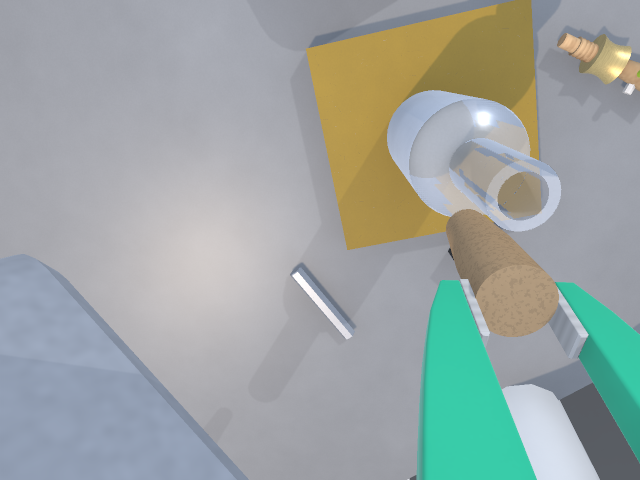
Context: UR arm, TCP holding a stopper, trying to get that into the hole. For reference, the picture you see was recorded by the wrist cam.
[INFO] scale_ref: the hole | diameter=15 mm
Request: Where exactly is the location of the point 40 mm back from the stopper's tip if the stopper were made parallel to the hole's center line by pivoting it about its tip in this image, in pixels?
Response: (522, 294)

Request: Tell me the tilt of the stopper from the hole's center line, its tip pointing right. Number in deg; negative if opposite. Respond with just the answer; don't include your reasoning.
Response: 3

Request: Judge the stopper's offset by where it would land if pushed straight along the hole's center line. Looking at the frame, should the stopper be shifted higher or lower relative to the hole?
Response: Higher

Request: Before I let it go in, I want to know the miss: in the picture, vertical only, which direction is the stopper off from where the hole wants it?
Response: Down

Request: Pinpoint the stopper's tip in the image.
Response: (466, 228)

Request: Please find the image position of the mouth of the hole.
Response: (523, 196)

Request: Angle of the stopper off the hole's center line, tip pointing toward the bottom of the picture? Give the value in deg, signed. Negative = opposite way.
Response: 0

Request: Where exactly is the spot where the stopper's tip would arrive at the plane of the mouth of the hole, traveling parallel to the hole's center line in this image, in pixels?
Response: (455, 215)
